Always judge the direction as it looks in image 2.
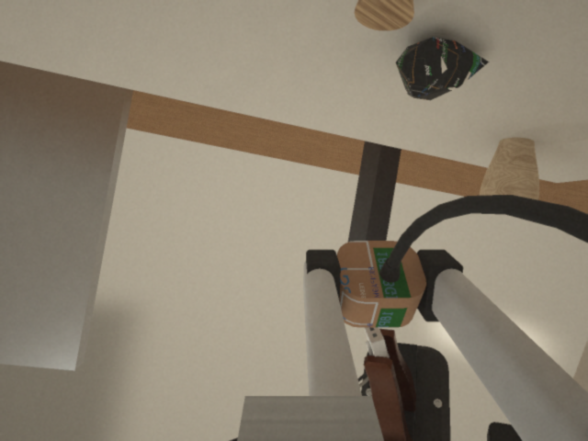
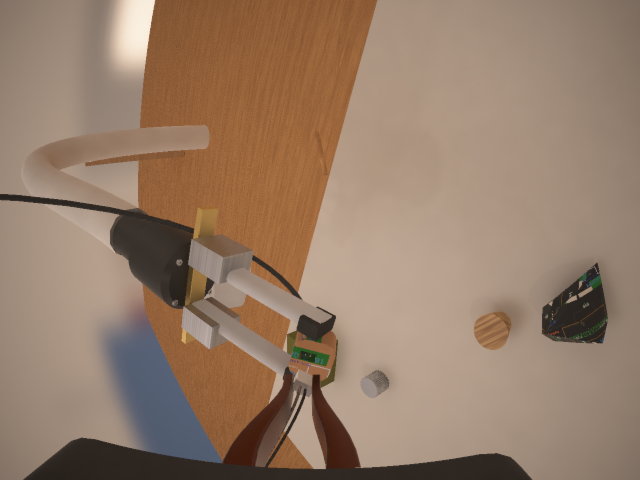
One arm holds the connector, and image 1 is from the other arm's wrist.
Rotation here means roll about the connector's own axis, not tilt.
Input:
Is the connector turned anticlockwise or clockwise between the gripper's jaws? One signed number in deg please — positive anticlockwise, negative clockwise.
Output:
-28

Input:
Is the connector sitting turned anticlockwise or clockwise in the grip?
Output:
Clockwise
